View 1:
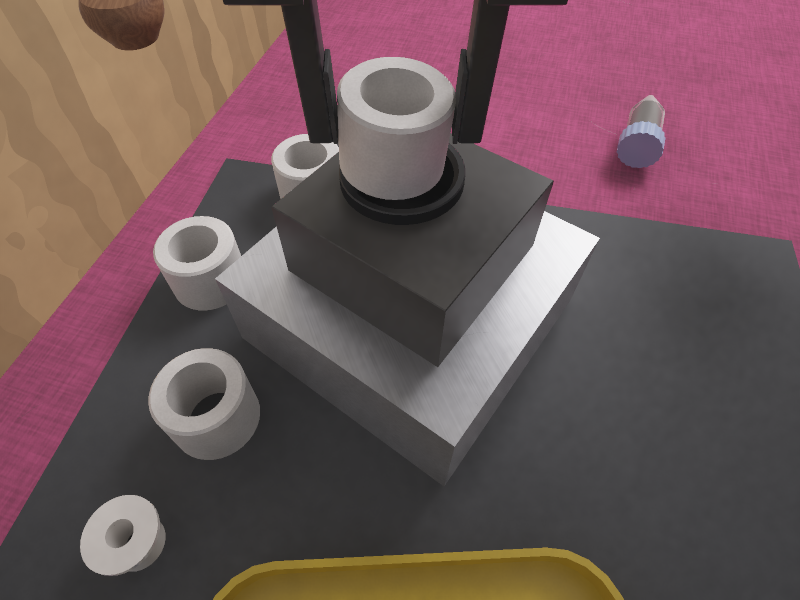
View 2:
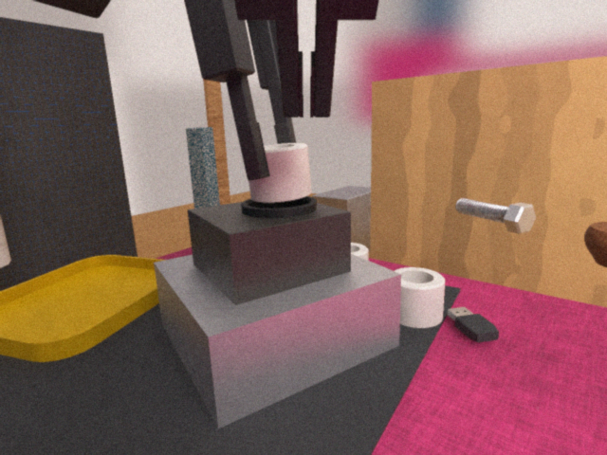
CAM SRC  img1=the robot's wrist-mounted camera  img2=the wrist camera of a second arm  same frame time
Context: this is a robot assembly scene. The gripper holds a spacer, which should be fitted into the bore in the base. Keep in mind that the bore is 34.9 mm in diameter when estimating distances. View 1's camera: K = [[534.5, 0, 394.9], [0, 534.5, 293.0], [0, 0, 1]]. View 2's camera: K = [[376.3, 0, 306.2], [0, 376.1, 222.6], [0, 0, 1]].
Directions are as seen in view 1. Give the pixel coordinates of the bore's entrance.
[402, 168]
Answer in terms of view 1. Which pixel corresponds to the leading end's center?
[391, 160]
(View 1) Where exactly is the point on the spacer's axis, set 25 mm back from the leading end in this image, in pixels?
[396, 96]
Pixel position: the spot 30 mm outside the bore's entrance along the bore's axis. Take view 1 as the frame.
[403, 88]
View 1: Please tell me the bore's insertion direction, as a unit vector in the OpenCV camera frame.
[0.00, 0.58, 0.82]
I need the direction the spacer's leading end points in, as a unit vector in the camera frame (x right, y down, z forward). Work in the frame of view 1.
[-0.06, 0.54, 0.84]
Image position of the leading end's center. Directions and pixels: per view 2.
[281, 194]
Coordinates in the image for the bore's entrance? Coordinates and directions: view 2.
[279, 201]
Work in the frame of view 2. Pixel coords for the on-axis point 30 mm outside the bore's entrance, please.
[276, 147]
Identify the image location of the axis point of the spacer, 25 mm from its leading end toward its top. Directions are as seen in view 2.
[276, 150]
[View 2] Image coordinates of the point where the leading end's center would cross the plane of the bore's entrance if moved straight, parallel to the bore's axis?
[281, 199]
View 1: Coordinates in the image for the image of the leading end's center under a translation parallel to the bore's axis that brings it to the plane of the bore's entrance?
[392, 168]
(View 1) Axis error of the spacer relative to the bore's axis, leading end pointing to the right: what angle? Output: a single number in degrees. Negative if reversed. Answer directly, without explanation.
-3.6
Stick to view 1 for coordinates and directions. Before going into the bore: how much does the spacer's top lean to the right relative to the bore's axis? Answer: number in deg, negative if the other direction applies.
3.6
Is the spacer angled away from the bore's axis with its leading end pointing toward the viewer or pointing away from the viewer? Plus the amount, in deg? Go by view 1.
away, 2.3°
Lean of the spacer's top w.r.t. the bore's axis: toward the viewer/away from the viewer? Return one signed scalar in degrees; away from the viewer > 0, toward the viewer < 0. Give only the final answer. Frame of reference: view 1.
-2.3
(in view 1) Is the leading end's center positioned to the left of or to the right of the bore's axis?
left
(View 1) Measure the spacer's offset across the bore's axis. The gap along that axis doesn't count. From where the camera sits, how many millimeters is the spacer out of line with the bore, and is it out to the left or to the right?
3 mm, to the left
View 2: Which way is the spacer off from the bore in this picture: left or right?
right
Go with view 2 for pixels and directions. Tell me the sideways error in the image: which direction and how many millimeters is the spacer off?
Right, 1 mm
